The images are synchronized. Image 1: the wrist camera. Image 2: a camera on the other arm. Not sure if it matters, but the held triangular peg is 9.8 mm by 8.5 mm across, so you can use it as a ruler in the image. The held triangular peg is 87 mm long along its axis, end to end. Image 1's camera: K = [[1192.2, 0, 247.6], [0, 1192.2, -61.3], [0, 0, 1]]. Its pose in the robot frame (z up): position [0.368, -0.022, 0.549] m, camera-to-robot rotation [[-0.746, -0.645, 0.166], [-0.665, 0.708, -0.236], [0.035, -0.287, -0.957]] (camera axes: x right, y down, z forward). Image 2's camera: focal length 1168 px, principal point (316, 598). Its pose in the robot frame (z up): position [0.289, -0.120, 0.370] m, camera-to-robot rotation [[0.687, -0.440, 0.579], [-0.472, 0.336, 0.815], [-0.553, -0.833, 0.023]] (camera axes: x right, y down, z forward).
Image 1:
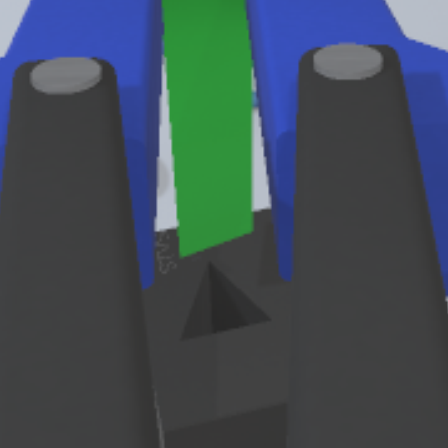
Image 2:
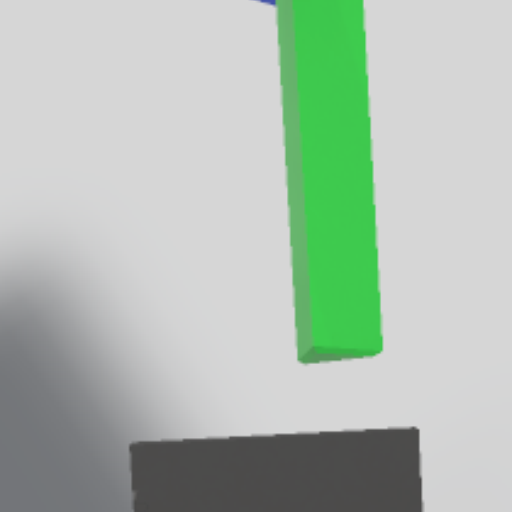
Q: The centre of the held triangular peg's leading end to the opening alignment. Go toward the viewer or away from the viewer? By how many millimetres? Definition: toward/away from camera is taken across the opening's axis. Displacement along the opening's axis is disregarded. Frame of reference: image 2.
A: 0 mm
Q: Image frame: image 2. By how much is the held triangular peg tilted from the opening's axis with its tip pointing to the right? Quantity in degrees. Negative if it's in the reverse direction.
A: 0
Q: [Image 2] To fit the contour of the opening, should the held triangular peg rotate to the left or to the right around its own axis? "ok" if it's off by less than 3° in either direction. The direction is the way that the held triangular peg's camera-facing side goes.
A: left
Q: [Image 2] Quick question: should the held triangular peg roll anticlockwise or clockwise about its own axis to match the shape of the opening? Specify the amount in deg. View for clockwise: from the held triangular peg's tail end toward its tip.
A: 9° clockwise
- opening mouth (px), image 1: (220, 306)
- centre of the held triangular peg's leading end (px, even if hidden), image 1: (208, 229)
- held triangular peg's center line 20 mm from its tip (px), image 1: (204, 131)
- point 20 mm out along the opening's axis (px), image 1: (216, 216)
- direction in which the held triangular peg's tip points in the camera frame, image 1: [0.00, 0.73, 0.68]
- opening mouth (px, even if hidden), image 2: (281, 444)
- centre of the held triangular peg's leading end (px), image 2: (331, 358)
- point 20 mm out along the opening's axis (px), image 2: (270, 254)
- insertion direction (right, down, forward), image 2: [0.05, 1.00, 0.06]
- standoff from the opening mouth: 9 mm
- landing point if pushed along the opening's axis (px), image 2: (336, 441)
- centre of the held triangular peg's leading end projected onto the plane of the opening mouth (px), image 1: (210, 267)
